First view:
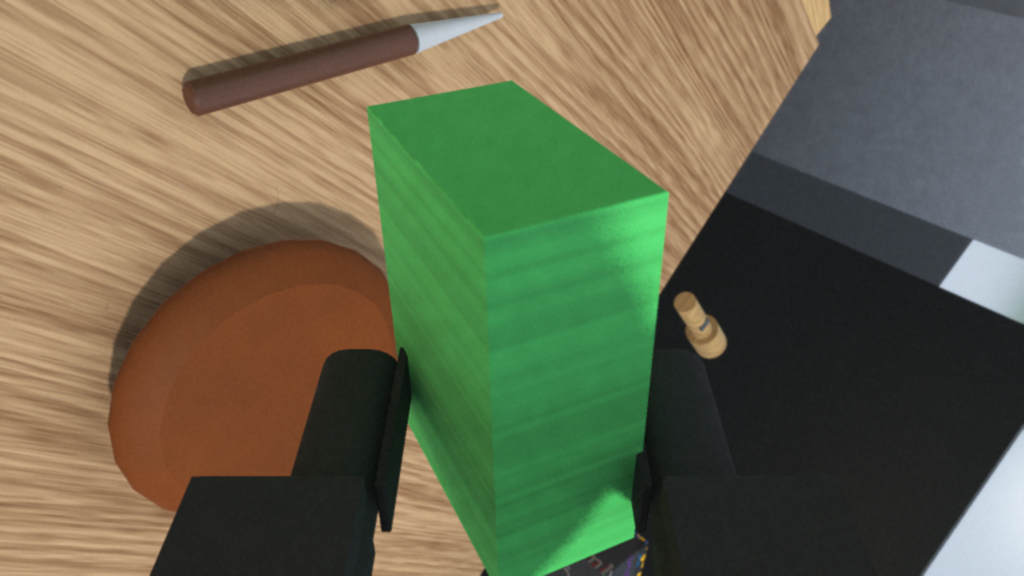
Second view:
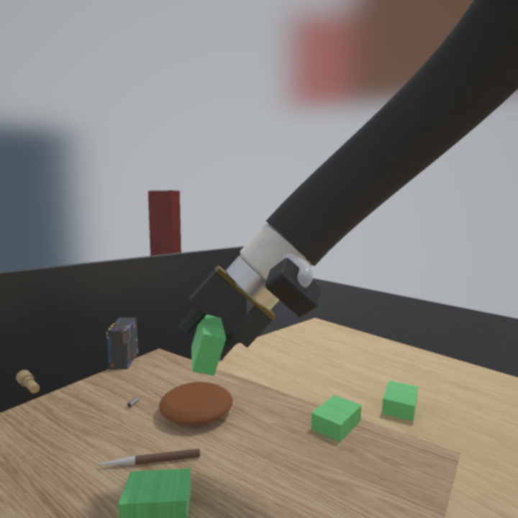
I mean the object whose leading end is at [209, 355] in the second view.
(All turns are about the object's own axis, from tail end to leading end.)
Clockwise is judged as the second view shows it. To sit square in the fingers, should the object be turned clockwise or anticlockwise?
clockwise

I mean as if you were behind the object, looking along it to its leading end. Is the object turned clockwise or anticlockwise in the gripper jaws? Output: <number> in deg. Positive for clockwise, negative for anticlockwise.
+25

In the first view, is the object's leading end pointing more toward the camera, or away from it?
toward

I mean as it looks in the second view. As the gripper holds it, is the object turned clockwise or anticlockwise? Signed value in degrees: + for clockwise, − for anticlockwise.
-25

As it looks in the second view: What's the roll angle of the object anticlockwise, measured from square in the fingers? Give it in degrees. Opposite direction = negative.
+25
